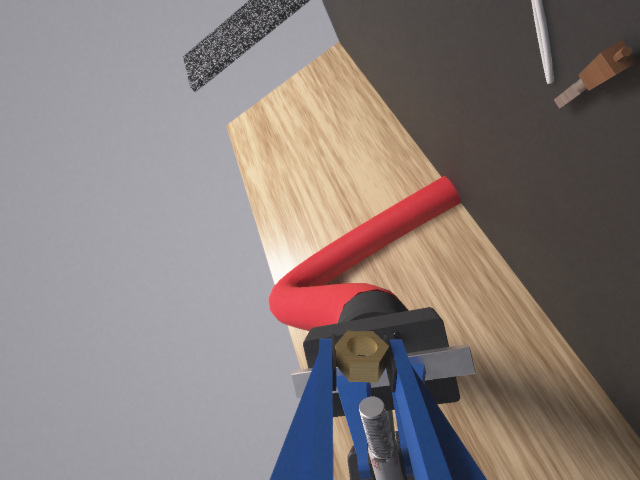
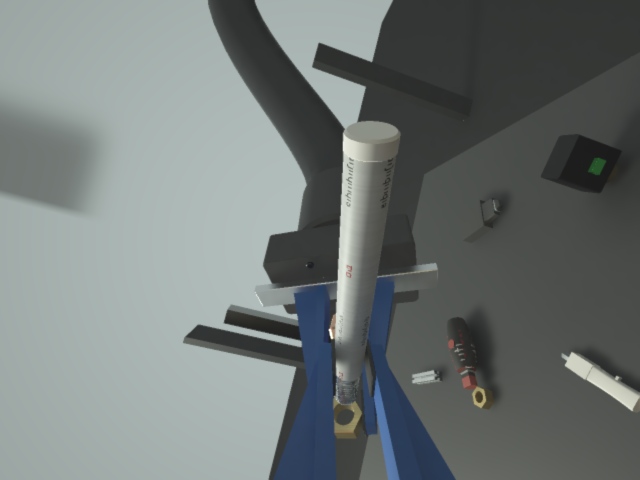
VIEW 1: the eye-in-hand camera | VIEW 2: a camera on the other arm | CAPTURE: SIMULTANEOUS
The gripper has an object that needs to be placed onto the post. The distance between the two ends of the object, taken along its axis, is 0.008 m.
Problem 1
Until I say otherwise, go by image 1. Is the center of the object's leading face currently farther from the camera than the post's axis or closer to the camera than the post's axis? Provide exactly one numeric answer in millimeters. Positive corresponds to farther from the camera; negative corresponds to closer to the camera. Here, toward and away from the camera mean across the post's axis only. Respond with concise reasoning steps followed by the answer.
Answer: Image 1: leading end at [361, 365], post at [371, 406]
Image 2: leading end at [343, 413], post at [345, 394]
Let g be the gap along the axis, d the offset away from image 1's camera, and s the offset to the right in image 1
s ≈ 0.1 mm
In image 1 it looks 13.2 mm out along the axis: 0.68 g + 0.73 d = 13.2
In image 2 it looks 8.3 mm out along the axis: 0.43 g + 0.9 d - 0.02 s = 8.3
Solving: g = 19.5 mm, d = -0.1 mm
Answer: -0.1

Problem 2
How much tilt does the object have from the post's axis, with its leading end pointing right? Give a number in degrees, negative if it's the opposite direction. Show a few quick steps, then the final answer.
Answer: Leading end at [361, 365]
10 mm back along its center line: [362, 342]
If it were straight, that would be at [355, 341]
The difference has a component of 6.6 px right
At about 2.93 px/mm, that's 6.6 / 2.93 = 2.3 mm
Its rear end leans asin(2.3 / 10) = 13° that way, so its leading end points left
Answer: -13

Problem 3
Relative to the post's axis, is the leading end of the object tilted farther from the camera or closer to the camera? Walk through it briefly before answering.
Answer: Leading end at [361, 365]
10 mm back along its center line: [362, 342]
If it were straight, that would be at [355, 341]
The difference has a component of 1.1 px closer to the camera
At about 1.87 px/mm, that's 1.1 / 1.87 = 0.6 mm
Its rear end leans asin(0.6 / 10) = 3° that way, so its leading end points farther from the camera
Answer: Farther

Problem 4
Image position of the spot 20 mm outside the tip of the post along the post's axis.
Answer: [360, 363]

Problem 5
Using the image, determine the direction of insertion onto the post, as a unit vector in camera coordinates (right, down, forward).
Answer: [0.25, 0.91, 0.32]

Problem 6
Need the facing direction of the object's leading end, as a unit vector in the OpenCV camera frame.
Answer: [0.02, 0.93, 0.38]

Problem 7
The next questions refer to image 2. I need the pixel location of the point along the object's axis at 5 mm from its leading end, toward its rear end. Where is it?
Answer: [345, 417]

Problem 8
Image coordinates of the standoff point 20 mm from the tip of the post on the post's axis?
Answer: [343, 413]

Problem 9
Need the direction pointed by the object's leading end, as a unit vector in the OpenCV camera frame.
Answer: [-0.25, -0.73, -0.63]

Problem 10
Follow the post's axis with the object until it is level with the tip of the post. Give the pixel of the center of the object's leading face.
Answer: [345, 394]

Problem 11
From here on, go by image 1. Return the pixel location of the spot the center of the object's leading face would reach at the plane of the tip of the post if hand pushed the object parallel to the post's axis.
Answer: [371, 406]
